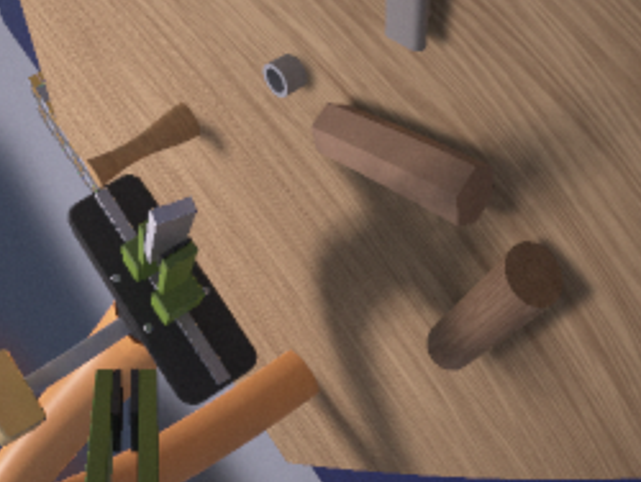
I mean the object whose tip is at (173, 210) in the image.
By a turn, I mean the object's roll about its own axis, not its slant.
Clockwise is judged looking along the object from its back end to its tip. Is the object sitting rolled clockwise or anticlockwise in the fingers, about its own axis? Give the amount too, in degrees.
Anticlockwise, 12°
